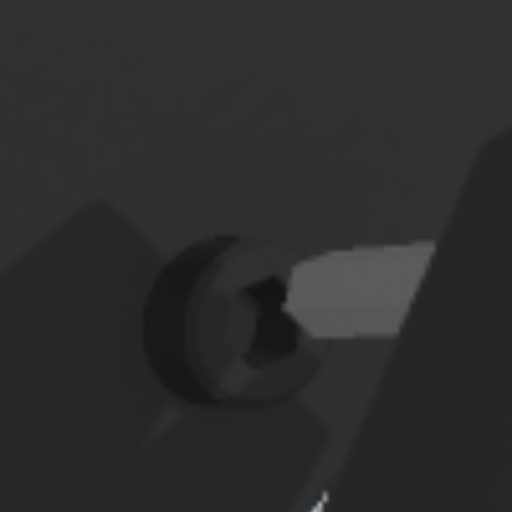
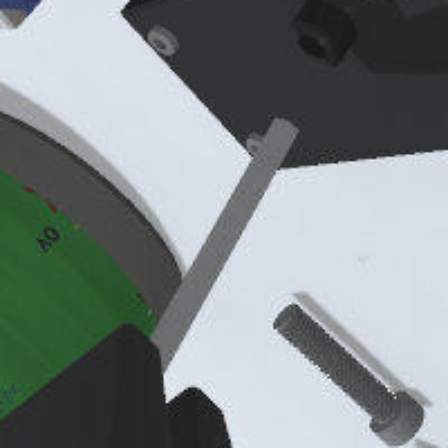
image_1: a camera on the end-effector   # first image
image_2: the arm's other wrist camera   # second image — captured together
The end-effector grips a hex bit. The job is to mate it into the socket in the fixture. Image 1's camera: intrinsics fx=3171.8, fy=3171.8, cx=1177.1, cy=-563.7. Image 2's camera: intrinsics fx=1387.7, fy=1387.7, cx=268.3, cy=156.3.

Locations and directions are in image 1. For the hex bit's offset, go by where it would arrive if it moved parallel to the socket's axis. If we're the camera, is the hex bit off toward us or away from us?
toward us

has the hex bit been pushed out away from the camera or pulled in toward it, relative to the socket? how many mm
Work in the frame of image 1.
pulled in toward the camera, 2.8 mm

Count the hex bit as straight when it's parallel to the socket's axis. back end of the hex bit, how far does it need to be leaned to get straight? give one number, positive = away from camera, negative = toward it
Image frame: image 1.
+6.1°

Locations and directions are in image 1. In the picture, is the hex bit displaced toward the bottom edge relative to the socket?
No

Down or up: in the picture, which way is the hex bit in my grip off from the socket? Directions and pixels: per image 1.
up
